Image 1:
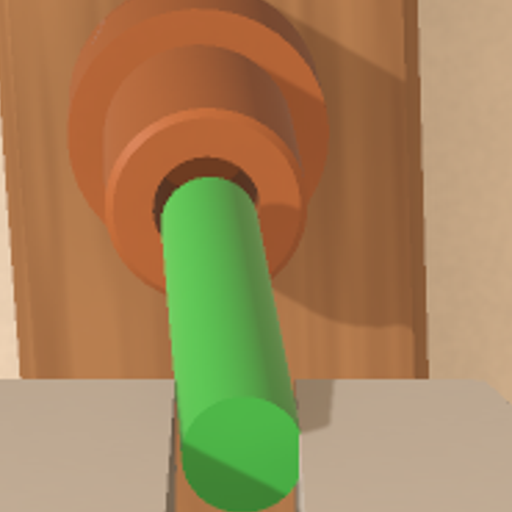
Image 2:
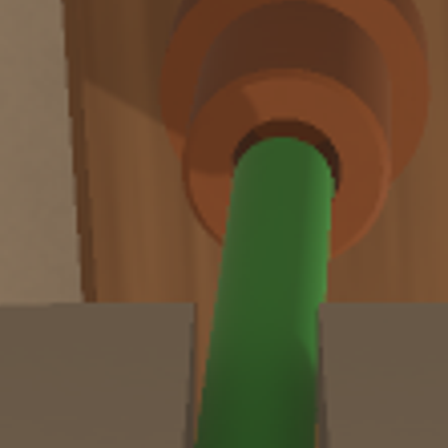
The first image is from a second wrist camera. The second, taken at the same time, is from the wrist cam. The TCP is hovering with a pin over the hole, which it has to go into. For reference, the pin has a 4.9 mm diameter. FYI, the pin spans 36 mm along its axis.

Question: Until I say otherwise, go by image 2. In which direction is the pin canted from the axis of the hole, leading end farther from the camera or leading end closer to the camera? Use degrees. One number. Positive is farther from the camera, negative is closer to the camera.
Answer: -3
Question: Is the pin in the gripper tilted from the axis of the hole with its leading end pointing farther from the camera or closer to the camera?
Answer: closer
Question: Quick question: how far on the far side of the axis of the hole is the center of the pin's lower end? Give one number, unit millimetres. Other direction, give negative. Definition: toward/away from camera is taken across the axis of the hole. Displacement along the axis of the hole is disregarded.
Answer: -0.1
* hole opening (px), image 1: x=206, y=208
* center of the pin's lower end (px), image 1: x=209, y=224
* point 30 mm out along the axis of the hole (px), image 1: x=230, y=416
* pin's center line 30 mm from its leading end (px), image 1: x=236, y=407
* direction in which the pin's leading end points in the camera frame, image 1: [-0.04, -0.29, 0.96]
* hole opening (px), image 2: x=285, y=171
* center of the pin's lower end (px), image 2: x=282, y=184
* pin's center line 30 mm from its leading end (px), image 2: x=255, y=443
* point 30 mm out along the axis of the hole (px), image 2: x=261, y=393
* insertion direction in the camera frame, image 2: [0.04, -0.33, 0.94]
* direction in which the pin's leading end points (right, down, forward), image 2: [0.04, -0.37, 0.93]
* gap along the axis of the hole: 2.3 mm
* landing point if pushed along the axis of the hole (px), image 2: x=284, y=169
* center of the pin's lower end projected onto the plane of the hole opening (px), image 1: x=208, y=210
